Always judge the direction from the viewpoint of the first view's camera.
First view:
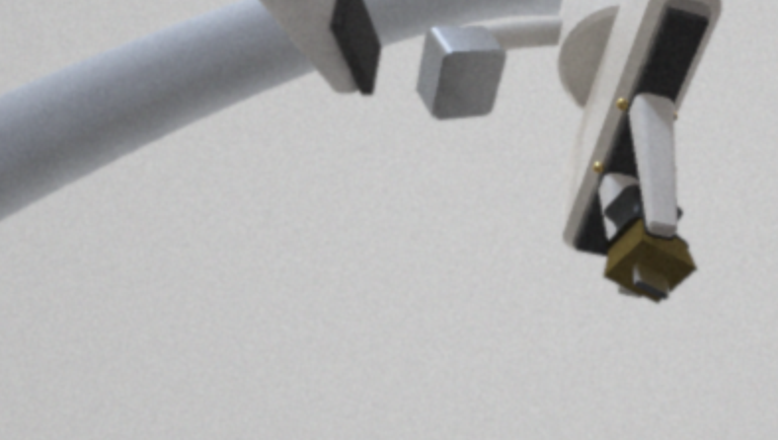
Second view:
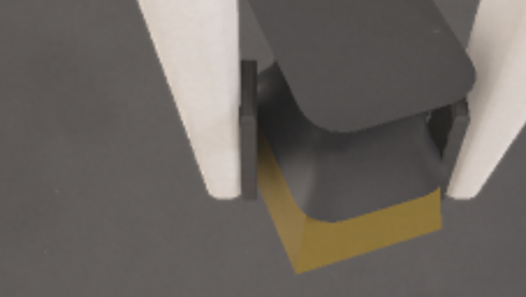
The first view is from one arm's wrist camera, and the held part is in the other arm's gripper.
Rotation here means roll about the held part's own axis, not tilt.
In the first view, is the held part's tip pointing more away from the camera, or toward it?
toward
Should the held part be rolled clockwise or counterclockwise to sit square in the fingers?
counterclockwise
